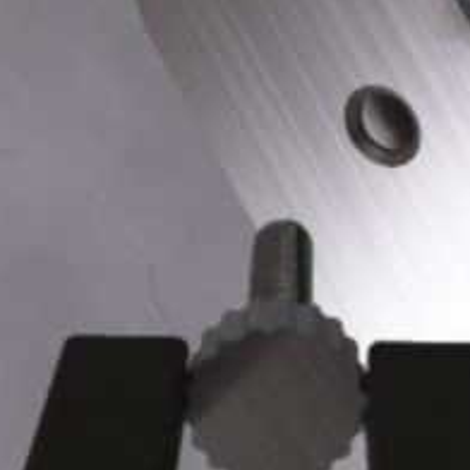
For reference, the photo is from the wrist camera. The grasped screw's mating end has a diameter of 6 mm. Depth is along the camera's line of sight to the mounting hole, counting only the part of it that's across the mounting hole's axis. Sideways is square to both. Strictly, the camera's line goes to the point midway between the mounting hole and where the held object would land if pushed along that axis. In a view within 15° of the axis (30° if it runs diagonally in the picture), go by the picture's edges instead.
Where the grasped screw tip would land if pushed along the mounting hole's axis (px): [393, 149]
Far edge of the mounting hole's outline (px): [363, 142]
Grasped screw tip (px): [283, 245]
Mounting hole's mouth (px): [382, 126]
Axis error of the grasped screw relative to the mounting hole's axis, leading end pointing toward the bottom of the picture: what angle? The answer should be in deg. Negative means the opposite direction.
-19
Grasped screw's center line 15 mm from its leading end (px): [279, 325]
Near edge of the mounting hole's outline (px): [401, 109]
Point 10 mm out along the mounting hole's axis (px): [334, 166]
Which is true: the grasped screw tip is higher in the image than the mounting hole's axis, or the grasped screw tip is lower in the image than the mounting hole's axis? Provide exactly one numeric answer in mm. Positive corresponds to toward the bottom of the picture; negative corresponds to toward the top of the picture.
3
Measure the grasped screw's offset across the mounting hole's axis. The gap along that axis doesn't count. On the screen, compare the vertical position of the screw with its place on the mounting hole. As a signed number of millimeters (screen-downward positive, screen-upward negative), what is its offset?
+3 mm
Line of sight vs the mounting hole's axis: 40 degrees
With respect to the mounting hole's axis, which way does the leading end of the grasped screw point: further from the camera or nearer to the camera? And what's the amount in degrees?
Further, 27 degrees
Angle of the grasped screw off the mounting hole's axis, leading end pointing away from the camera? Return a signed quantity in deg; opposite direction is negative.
27
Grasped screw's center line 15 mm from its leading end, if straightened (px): [188, 326]
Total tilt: 33 degrees
